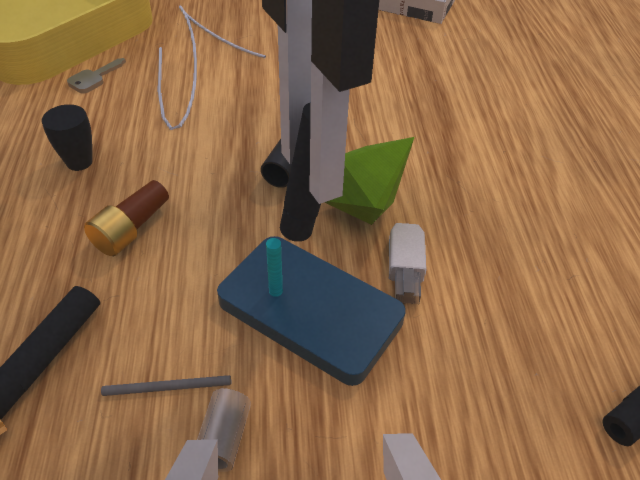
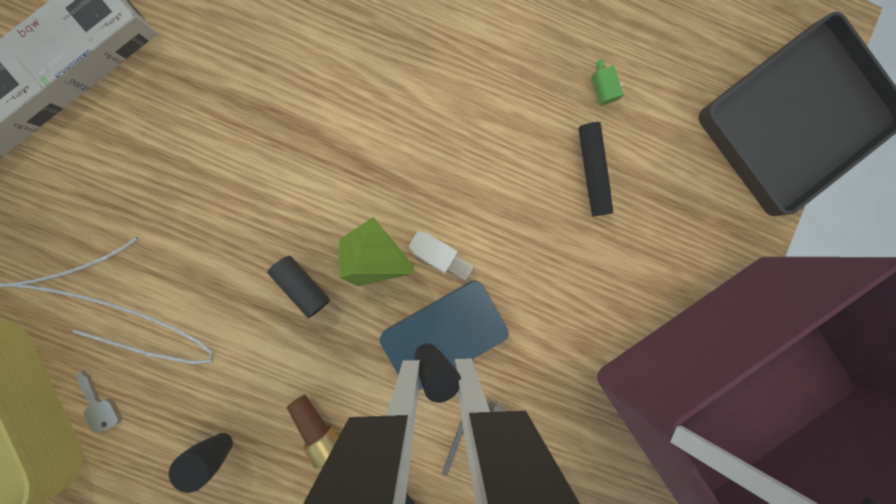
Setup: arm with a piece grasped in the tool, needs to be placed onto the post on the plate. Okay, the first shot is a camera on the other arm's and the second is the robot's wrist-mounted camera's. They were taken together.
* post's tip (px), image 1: [273, 243]
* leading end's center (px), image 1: [296, 229]
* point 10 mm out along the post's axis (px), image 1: [272, 227]
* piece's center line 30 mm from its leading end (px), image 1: [307, 181]
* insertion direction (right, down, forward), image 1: [-0.02, 0.67, 0.74]
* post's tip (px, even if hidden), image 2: [427, 372]
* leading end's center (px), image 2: [426, 355]
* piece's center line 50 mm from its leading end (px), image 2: [438, 376]
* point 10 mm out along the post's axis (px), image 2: [426, 378]
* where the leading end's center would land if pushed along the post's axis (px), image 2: [426, 353]
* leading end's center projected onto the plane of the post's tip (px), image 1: [296, 235]
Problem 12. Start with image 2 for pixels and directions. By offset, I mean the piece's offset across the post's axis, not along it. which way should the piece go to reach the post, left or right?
right
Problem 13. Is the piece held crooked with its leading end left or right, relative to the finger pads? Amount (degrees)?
left, 7°
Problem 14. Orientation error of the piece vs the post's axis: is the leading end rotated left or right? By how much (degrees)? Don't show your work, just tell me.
left, 7°
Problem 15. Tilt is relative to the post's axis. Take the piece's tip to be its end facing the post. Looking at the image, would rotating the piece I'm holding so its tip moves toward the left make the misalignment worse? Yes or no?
Yes
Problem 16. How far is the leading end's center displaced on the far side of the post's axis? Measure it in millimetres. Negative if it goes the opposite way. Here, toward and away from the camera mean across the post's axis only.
-11
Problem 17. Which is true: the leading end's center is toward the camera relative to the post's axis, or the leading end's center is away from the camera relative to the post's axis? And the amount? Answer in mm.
toward, 11 mm
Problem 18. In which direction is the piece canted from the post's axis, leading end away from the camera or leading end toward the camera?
away
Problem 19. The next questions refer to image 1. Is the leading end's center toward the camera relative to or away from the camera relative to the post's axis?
away
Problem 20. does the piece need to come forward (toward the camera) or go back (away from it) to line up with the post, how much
forward, 4 mm
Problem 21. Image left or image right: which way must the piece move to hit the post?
Image left
